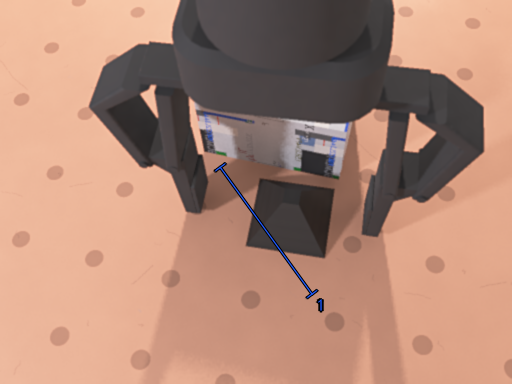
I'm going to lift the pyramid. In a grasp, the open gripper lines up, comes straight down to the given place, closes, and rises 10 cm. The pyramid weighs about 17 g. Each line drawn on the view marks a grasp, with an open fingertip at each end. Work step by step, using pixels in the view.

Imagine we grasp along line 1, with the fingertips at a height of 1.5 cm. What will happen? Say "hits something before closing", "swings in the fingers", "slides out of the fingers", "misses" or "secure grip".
Open fingertips: (220, 167) and (312, 294)
Way in: clear.
The fingers overlap it by 0.5 cm from their tips.
They meet a corner or a slope.
That's too steep for friction to hold.
Answer: slides out of the fingers
